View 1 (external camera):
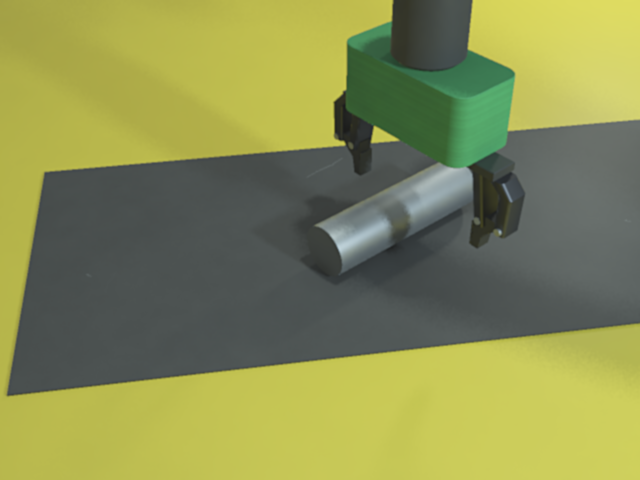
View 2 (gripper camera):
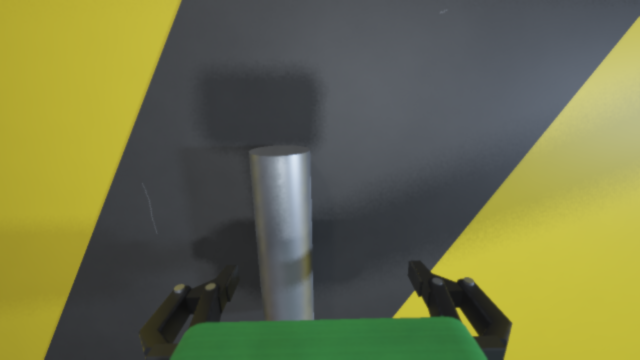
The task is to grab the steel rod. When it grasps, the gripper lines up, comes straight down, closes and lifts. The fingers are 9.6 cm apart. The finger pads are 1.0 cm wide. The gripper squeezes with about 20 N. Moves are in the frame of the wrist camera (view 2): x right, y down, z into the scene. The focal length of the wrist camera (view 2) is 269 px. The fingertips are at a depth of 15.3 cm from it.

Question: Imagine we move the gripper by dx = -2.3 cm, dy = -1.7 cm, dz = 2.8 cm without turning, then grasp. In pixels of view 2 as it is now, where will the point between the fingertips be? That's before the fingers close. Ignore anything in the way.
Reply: (288, 231)

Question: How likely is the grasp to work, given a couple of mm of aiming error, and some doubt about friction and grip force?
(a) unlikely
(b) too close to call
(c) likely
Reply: c

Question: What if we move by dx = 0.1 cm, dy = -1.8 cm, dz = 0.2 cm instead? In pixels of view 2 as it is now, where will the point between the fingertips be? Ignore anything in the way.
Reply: (325, 238)

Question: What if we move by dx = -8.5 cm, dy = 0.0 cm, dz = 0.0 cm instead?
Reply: (173, 270)

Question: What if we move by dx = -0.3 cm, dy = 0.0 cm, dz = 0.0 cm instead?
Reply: (318, 270)
